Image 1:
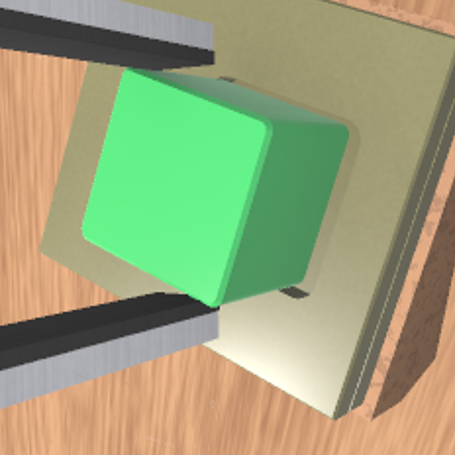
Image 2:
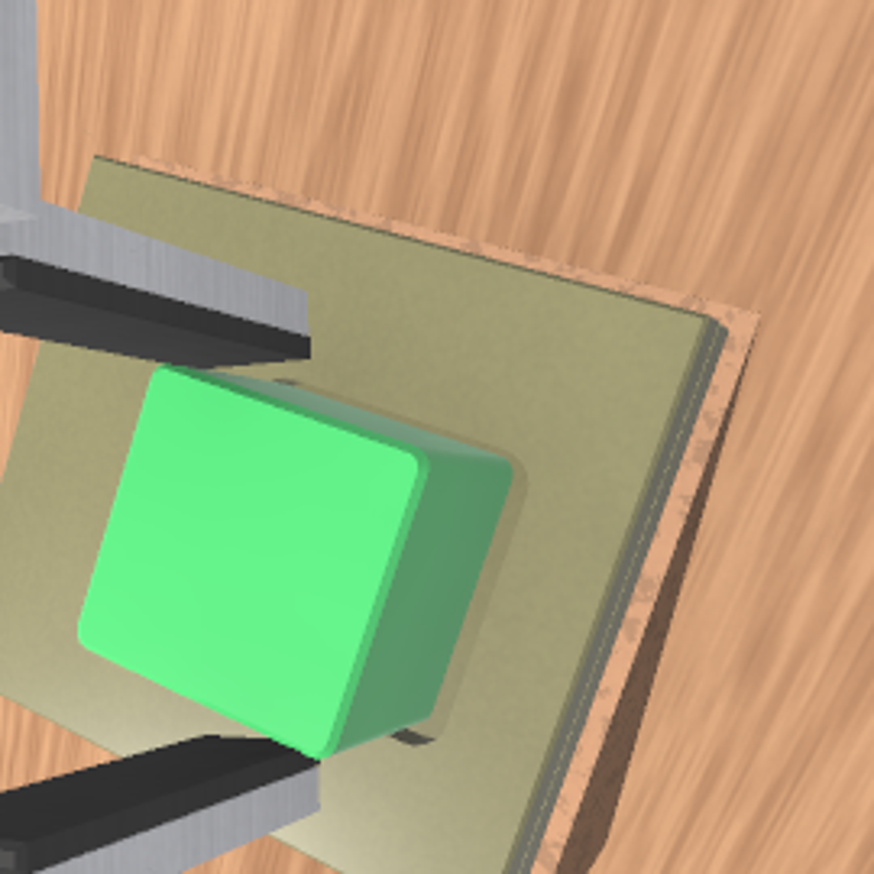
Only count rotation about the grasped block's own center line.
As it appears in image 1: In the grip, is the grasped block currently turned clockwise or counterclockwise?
Clockwise
